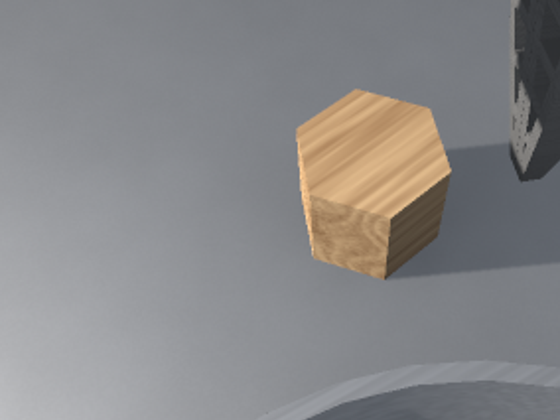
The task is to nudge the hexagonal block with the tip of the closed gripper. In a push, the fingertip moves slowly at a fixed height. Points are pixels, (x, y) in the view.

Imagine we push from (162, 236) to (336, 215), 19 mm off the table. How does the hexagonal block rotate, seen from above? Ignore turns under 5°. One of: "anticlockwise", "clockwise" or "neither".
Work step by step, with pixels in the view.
In the view, it goes mostly right.
The center of mass is at (370, 185). Projected to the push's height, it's at (370, 174).
The push's line passes below the center of mass.
Pushing right, below the center of mass, turns it counterclockwise.
Answer: anticlockwise
